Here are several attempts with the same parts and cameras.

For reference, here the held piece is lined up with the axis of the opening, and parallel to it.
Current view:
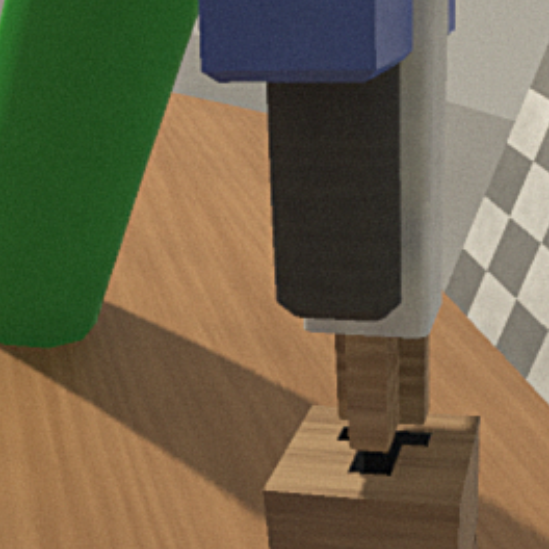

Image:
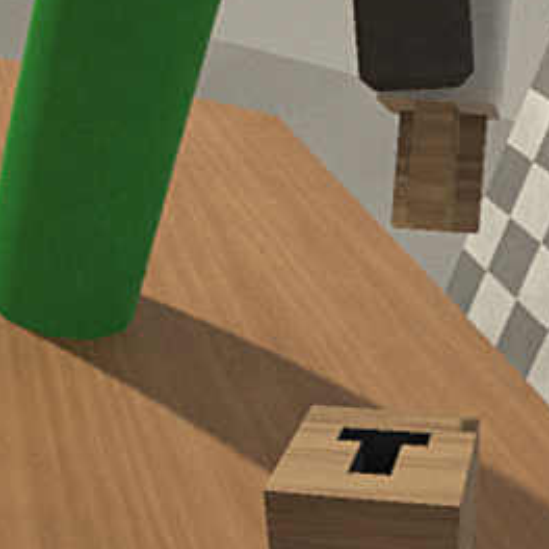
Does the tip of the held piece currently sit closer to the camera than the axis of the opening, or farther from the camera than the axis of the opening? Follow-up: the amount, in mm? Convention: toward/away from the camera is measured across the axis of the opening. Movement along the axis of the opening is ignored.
farther, 9.1 mm
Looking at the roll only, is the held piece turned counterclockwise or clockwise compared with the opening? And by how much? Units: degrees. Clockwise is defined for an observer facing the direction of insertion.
0°
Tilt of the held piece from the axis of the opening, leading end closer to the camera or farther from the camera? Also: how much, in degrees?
closer, 17°
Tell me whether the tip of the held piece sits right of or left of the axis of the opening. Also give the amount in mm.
right, 6.0 mm

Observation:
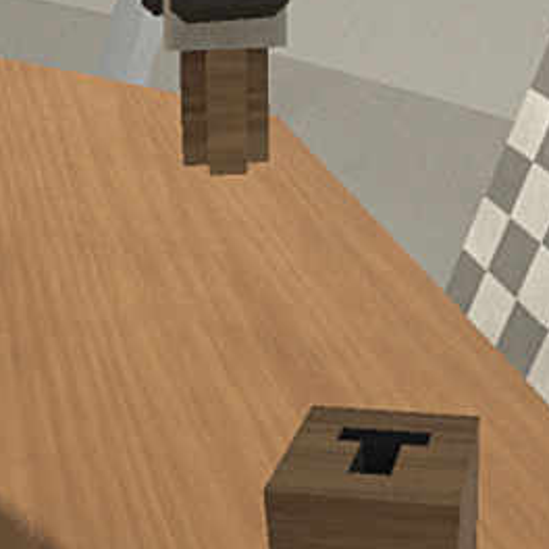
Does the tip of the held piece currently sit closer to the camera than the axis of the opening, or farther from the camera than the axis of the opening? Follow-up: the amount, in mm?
farther, 12.3 mm
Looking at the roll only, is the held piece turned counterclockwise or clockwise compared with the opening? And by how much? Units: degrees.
counterclockwise, 22°
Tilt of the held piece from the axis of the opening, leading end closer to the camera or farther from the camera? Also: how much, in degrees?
closer, 1°
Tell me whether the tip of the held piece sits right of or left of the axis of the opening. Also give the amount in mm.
left, 15.0 mm

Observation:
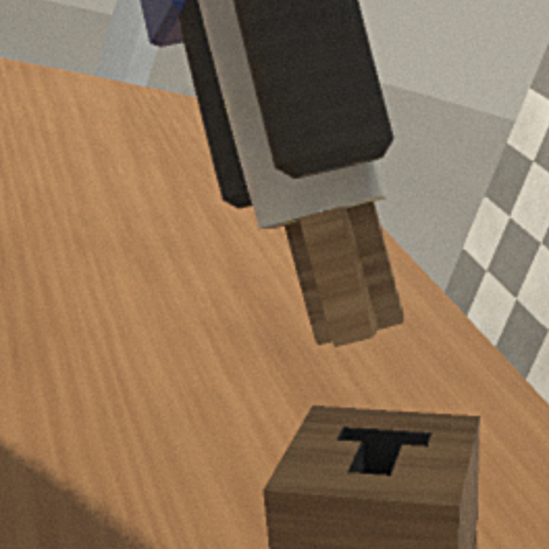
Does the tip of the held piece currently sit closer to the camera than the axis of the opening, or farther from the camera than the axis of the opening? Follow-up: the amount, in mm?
farther, 0.5 mm
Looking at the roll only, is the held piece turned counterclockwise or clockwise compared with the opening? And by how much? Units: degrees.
counterclockwise, 9°
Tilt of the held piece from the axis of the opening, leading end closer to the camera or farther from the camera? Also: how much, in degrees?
closer, 16°
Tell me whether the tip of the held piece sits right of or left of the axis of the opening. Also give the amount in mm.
left, 1.8 mm

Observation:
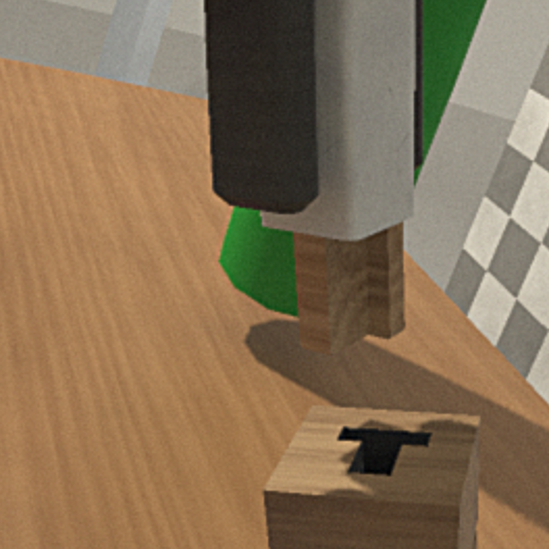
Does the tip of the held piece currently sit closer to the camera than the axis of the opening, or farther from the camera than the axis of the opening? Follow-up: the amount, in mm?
farther, 5.3 mm
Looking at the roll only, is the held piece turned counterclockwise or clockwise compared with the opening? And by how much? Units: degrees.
clockwise, 24°
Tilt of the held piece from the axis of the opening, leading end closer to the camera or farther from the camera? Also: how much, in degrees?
farther, 1°
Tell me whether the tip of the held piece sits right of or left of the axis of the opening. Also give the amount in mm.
left, 3.4 mm

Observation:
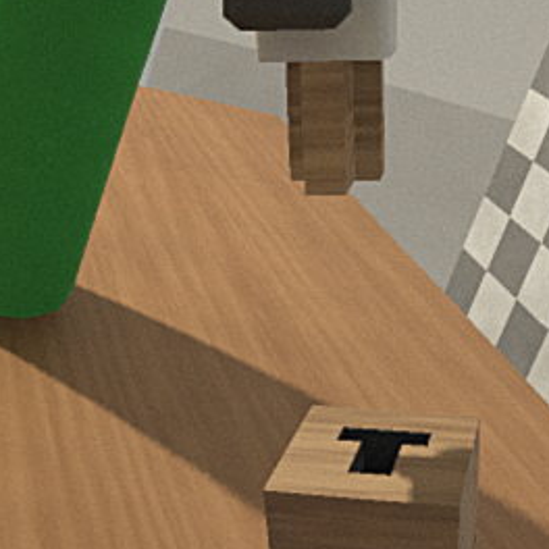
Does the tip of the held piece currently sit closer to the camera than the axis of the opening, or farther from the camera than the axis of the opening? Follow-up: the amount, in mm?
farther, 4.1 mm
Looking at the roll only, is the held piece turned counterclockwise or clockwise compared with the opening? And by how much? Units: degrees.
counterclockwise, 5°
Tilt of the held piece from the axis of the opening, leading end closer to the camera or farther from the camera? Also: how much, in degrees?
0°
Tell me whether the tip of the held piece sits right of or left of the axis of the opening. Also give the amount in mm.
left, 4.0 mm

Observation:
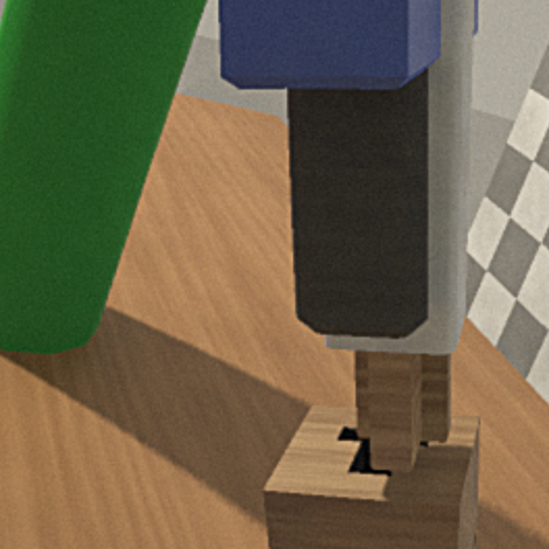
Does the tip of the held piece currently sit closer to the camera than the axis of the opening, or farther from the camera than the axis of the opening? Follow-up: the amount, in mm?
closer, 4.2 mm
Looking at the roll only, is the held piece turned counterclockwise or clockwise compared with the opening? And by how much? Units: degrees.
counterclockwise, 1°
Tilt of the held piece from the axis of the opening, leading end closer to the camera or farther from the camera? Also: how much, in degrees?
0°
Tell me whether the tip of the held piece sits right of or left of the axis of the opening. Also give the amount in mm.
right, 2.2 mm
